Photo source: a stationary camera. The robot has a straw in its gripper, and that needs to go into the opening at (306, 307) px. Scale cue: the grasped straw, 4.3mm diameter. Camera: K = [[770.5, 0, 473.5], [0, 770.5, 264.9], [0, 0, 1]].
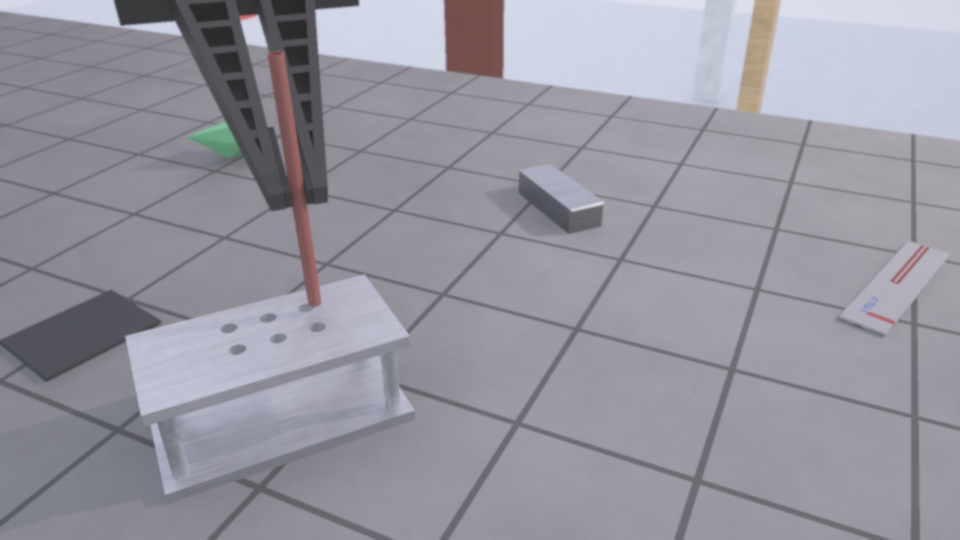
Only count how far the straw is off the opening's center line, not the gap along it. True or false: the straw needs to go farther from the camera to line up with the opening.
True

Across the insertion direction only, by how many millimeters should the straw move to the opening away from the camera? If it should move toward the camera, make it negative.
+3.3 mm

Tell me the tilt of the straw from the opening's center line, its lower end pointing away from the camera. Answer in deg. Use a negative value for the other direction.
0

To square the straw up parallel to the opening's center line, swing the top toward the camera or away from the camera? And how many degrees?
0°

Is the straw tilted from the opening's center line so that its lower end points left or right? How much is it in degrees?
1° right

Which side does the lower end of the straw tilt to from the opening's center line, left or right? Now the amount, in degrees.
1° right
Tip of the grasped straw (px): (314,303)
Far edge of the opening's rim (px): (305,303)
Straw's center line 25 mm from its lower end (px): (304,234)
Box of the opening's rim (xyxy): [298, 303, 314, 312]
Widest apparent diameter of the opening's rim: 16 px
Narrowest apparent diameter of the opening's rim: 9 px
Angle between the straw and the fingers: 67°
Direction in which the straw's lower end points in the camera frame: [0.02, 0.86, 0.51]
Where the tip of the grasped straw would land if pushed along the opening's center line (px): (316,312)
